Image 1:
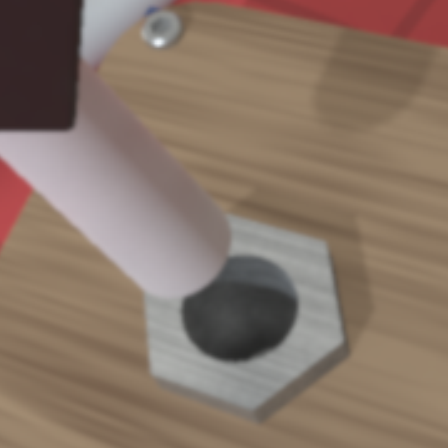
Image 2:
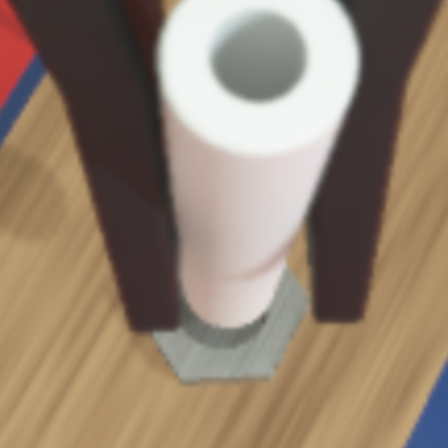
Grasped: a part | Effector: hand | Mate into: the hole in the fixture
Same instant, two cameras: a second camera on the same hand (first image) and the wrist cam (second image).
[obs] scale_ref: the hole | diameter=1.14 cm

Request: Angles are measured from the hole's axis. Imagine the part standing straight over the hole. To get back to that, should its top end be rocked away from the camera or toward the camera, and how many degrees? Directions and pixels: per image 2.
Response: Away from the camera, 10 degrees.
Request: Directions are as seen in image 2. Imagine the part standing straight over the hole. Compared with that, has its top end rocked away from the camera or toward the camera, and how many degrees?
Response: Toward the camera, 10 degrees.
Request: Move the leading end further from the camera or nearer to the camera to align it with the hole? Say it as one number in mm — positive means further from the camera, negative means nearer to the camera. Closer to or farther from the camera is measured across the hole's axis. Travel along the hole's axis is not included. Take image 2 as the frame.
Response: 2.1
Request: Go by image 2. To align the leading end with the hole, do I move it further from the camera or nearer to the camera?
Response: further
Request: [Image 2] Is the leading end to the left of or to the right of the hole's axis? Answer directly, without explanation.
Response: right
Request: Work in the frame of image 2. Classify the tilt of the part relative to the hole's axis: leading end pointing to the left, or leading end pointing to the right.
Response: left
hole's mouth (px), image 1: x=239, y=307
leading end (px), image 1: x=178, y=245
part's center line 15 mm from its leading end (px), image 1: x=102, y=168
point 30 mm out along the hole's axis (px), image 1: x=151, y=136
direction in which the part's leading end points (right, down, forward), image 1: [0.53, 0.54, 0.66]
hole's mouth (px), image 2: x=222, y=303
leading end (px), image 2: x=228, y=282
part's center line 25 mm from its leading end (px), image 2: x=233, y=245
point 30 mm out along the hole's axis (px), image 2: x=212, y=217
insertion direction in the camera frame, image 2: [0.03, 0.36, 0.93]
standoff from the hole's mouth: 14.7 mm
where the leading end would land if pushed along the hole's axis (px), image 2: x=232, y=318
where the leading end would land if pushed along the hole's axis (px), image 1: x=219, y=321
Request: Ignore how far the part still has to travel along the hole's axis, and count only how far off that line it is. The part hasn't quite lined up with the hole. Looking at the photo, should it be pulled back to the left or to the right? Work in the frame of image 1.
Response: It should be pulled back to the right.
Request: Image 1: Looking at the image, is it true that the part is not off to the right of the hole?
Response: Yes
